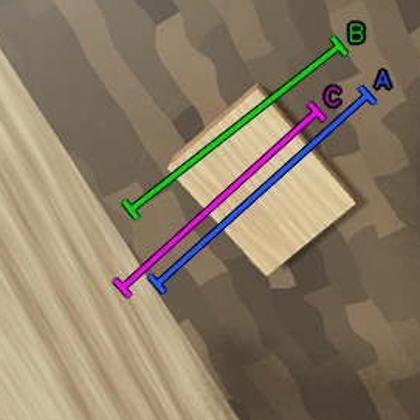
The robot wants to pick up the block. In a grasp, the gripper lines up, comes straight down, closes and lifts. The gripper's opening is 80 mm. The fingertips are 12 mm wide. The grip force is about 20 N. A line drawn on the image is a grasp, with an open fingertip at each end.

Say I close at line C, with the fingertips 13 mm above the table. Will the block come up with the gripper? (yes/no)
yes
